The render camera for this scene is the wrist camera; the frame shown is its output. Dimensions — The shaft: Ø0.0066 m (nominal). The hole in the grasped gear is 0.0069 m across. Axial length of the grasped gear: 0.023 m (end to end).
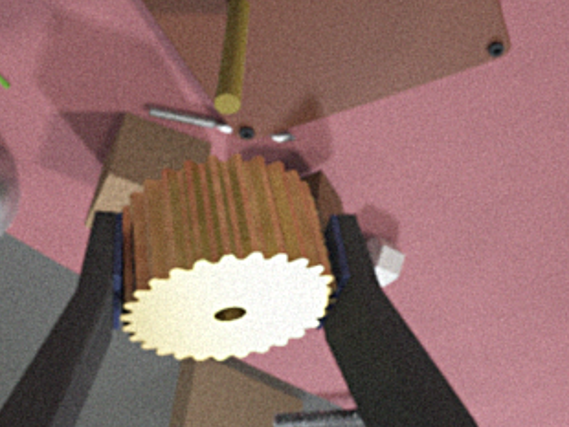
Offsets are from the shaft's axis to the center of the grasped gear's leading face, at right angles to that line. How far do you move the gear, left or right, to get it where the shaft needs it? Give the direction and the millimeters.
1.0 mm left
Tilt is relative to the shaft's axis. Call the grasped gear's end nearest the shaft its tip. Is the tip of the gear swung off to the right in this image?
No.
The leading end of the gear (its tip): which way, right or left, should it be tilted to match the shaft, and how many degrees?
Right, 14°
